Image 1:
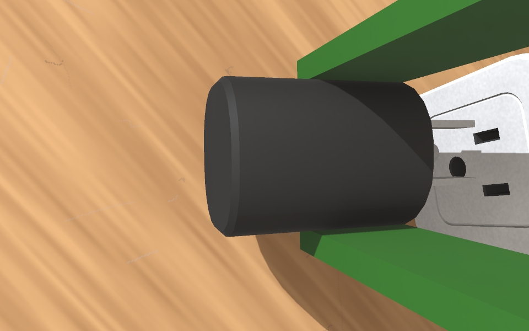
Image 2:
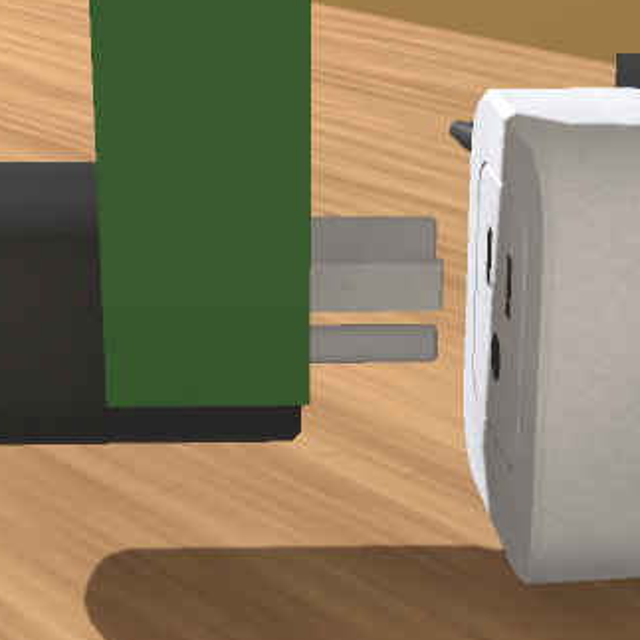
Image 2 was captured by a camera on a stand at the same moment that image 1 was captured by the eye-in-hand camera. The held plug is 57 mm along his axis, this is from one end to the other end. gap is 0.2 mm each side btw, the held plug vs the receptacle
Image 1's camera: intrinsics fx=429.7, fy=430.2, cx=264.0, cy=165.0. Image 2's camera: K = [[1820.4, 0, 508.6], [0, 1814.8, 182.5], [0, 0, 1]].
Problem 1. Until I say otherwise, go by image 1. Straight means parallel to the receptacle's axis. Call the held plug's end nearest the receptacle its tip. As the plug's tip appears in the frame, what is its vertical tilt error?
Tip tilted down
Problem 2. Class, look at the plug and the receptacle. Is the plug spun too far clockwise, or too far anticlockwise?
clockwise
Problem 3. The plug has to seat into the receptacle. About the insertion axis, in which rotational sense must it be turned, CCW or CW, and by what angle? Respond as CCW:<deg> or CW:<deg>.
CCW:7.2
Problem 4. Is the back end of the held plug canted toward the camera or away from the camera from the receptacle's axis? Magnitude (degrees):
away, 0.5°
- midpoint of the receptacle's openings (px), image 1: (474, 165)
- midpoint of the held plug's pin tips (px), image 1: (450, 152)
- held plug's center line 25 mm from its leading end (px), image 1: (357, 154)
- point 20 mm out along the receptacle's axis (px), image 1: (405, 175)
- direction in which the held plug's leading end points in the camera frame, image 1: [0.96, -0.02, 0.29]
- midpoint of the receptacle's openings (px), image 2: (497, 311)
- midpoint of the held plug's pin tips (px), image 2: (438, 300)
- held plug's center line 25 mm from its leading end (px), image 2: (233, 301)
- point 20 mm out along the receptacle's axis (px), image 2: (333, 315)
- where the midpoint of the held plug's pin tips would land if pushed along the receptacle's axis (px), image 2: (491, 299)
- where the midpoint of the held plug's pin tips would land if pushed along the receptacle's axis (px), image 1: (472, 150)
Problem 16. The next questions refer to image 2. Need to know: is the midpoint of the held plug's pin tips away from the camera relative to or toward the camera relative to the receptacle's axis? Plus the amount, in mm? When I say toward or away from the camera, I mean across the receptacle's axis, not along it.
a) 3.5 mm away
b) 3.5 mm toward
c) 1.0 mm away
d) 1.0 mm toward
a
